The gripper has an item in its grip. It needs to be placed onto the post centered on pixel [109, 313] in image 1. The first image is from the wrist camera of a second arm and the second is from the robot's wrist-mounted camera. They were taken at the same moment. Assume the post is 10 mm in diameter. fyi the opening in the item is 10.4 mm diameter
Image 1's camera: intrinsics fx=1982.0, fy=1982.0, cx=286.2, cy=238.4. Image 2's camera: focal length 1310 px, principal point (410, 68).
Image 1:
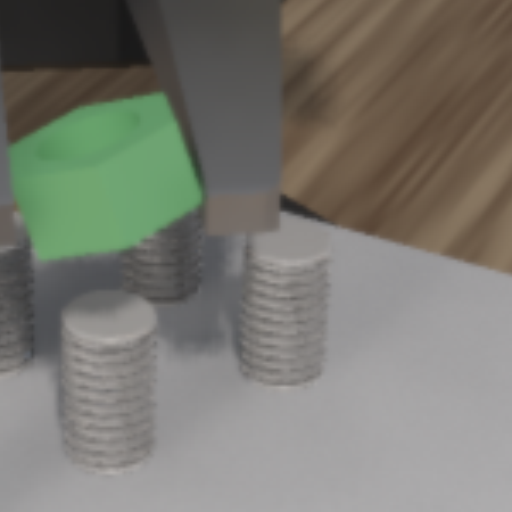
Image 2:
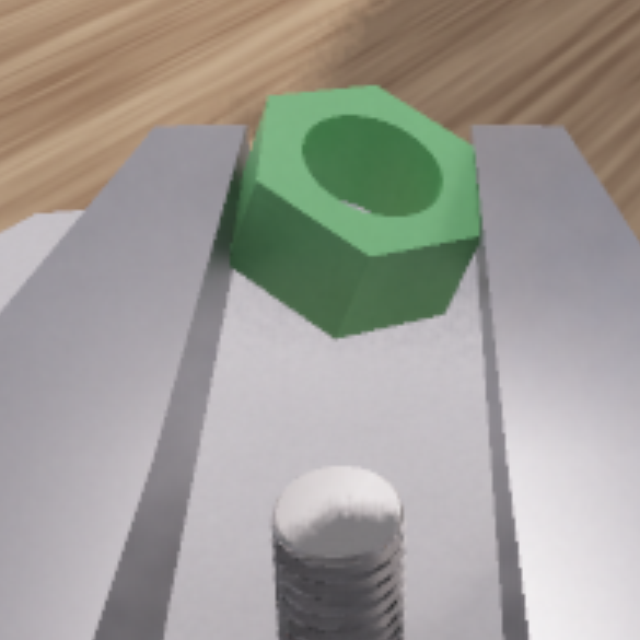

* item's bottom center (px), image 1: (117, 216)
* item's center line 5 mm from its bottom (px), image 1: (100, 169)
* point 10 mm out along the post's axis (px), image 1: (109, 228)
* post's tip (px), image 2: (338, 509)
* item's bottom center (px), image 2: (339, 247)
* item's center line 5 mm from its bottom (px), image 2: (358, 199)
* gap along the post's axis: 17 mm
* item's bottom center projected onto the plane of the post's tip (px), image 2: (344, 424)
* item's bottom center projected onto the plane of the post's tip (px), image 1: (117, 363)

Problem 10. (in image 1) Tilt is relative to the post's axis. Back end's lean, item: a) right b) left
b

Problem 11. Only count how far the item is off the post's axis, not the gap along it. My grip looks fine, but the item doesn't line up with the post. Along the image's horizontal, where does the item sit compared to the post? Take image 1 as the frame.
To the right of it.

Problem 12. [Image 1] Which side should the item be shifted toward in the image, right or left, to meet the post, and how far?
Left, 1 mm

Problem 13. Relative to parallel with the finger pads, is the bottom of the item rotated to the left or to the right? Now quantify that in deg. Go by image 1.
right, 18 degrees

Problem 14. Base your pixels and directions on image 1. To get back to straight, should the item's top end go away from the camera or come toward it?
Toward

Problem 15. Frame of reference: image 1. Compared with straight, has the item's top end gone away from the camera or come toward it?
Away

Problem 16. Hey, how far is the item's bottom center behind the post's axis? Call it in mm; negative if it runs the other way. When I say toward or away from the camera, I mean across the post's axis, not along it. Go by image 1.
-9

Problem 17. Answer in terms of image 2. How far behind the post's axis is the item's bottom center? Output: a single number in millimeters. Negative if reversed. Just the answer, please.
+9

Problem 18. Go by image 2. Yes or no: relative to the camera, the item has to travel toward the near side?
Yes
